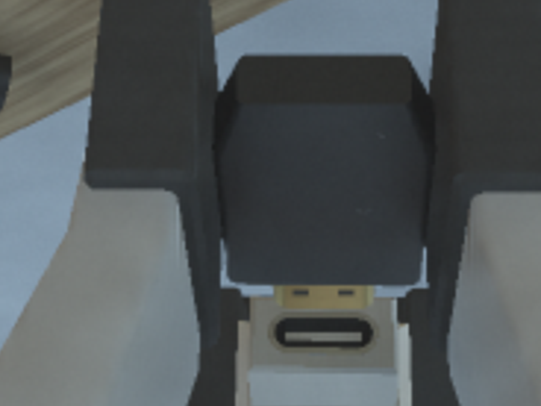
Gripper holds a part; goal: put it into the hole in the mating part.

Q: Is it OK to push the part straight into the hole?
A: Yes. It's lined up and straight, so slide it straight in.
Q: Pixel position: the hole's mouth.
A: (323, 332)
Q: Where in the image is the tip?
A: (323, 295)
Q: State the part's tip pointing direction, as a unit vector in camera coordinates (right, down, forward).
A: [0.04, 0.58, 0.82]
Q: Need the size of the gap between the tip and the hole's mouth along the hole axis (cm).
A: 0.75 cm
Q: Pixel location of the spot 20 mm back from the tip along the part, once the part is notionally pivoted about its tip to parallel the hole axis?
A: (323, 176)
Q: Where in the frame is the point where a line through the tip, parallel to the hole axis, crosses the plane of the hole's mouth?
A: (323, 332)
